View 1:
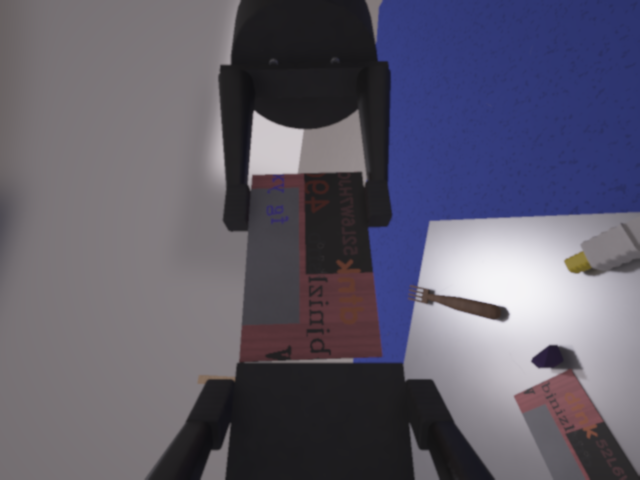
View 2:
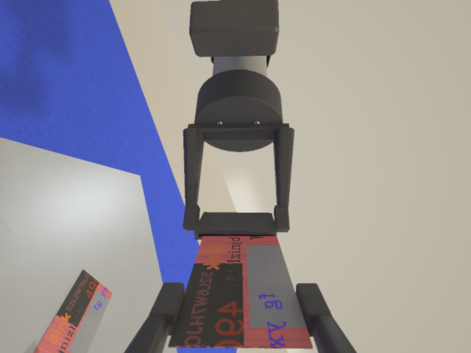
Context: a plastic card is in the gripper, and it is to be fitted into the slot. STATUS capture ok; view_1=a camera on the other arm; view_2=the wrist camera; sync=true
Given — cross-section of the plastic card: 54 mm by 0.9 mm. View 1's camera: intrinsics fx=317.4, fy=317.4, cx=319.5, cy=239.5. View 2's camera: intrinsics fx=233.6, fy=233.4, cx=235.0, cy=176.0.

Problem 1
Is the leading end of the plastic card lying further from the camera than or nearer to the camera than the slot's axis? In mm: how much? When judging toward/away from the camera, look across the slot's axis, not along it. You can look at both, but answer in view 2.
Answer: 0 mm

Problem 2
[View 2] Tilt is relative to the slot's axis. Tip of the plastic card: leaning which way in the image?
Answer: Left

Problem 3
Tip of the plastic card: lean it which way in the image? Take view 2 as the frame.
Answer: Right

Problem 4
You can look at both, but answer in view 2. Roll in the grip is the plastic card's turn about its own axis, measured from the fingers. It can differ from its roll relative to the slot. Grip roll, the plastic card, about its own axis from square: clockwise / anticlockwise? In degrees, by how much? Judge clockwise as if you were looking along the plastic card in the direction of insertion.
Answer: 0°
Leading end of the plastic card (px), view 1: (311, 359)
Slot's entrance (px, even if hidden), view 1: (320, 362)
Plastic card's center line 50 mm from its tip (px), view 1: (308, 239)
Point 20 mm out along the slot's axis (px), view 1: (320, 309)
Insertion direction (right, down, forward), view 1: [0.00, 0.91, -0.41]
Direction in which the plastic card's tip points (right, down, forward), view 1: [0.03, 0.91, -0.42]
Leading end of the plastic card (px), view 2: (239, 236)
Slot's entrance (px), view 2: (235, 235)
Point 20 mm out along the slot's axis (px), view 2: (233, 250)
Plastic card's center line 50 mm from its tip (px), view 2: (239, 282)
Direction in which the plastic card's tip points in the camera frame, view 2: [0.02, -0.23, 0.97]
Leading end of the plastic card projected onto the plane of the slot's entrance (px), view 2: (239, 235)
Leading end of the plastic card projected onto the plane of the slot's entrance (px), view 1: (311, 362)

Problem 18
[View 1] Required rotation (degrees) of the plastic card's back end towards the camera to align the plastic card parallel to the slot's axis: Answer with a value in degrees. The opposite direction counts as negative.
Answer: 1

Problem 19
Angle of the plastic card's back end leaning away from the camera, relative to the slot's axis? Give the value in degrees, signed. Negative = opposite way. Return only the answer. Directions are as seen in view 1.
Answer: 1
